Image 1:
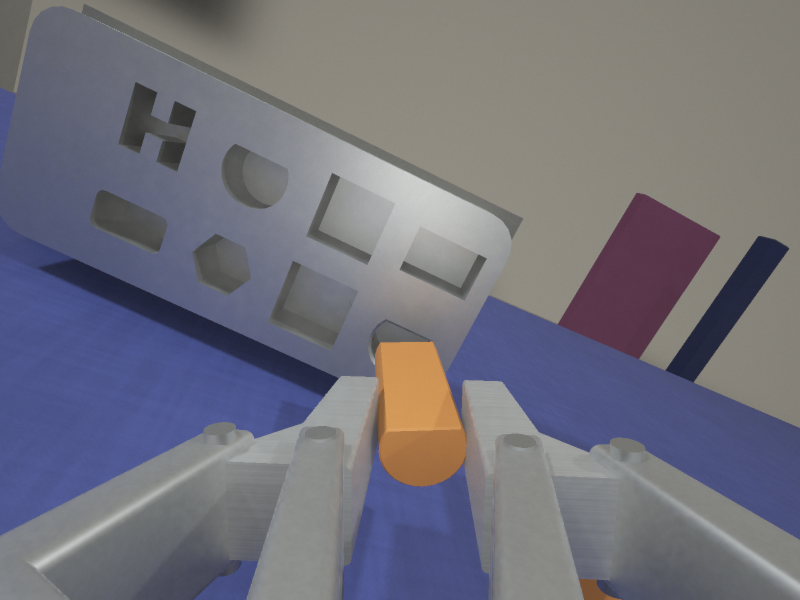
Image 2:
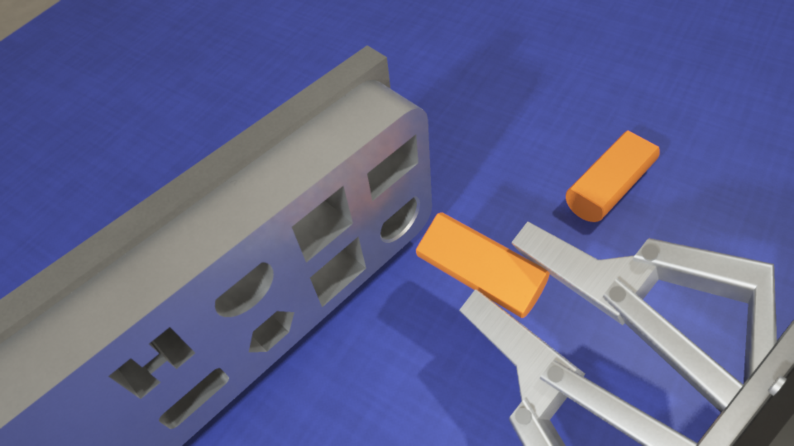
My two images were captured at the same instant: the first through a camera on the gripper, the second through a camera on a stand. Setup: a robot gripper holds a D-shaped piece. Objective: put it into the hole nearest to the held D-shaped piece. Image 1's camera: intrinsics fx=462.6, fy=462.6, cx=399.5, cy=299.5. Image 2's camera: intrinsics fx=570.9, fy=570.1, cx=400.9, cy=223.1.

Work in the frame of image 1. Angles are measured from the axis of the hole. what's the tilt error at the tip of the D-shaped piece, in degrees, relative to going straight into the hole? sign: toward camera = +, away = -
+2.4°

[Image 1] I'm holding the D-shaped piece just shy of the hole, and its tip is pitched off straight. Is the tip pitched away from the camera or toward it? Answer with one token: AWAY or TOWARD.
TOWARD

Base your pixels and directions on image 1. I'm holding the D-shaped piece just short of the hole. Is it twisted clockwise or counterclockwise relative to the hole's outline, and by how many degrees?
Counterclockwise, 24.5 degrees.

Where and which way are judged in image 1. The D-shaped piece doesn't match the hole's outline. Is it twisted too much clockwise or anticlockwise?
anticlockwise

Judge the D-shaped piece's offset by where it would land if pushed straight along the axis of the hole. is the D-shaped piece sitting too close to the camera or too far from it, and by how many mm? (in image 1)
too close to the camera, 2.5 mm

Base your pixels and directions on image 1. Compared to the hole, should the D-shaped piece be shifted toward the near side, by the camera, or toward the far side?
Toward the far side, 2.5 mm.

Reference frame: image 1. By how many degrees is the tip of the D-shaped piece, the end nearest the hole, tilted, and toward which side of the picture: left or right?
7.4° to the left

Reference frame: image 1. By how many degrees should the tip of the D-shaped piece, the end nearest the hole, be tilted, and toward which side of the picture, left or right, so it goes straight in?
7.4° to the right

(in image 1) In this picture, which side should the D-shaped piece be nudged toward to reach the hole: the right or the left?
It should be nudged toward the left.
